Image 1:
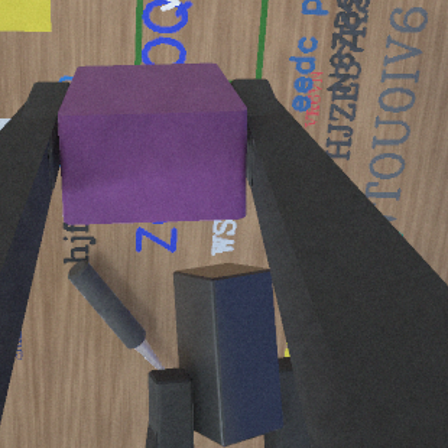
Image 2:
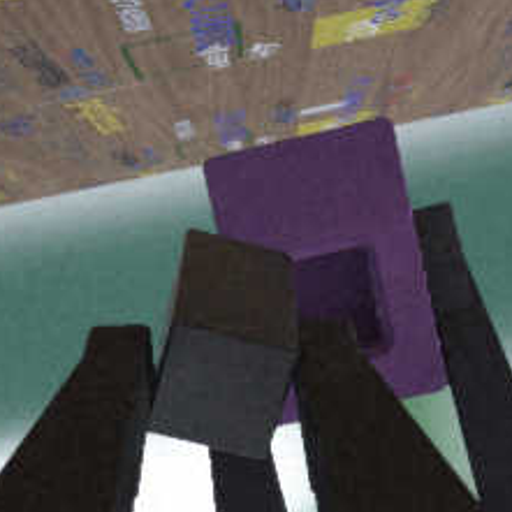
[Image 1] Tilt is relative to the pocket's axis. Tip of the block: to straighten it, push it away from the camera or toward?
Toward
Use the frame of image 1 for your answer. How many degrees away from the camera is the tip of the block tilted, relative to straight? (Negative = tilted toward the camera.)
18°
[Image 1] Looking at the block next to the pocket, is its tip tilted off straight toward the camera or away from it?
Its tip is tilted off away from the camera.
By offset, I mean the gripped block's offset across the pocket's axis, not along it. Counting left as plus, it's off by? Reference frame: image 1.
-13.4 mm
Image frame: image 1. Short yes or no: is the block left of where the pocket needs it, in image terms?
No
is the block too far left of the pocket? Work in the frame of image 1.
no
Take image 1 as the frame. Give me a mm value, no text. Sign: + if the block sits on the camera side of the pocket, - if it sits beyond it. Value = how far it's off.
-9.2
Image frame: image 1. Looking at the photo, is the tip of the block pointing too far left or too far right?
It's pointing too far left.
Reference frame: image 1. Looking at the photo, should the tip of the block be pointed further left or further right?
It should be pointed further right.
